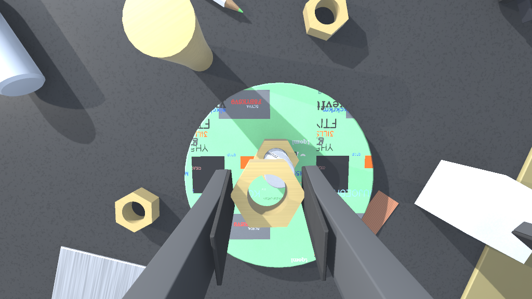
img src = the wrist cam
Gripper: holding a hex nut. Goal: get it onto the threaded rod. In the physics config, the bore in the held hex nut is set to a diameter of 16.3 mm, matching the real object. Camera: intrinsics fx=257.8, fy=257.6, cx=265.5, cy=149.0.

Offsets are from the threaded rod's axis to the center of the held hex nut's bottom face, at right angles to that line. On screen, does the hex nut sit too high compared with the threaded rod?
No
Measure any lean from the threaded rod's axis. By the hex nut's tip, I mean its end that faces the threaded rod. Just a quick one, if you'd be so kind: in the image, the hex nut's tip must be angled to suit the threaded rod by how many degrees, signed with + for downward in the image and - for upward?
-3.7°
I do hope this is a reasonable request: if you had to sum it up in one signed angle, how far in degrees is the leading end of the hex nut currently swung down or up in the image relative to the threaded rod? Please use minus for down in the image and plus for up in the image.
-3.7°
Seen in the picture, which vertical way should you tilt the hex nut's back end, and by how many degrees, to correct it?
Down, 3.7°
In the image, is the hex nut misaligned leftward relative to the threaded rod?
Yes
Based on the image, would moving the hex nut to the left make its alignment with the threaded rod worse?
Yes
